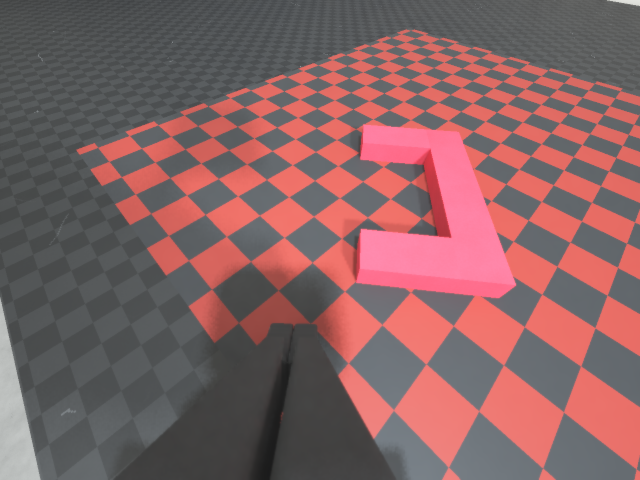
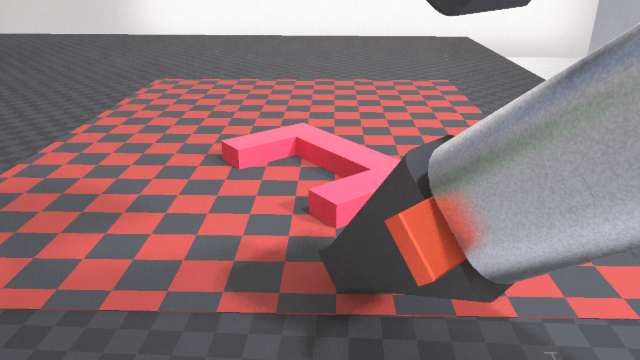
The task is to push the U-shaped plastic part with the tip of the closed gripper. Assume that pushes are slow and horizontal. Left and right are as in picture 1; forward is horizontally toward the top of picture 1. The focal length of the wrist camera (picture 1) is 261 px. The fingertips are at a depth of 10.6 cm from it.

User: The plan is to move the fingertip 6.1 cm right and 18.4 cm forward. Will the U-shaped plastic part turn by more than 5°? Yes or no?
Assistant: Yes

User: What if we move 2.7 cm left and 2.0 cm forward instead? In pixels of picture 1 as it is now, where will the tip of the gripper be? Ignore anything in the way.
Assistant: (236, 298)
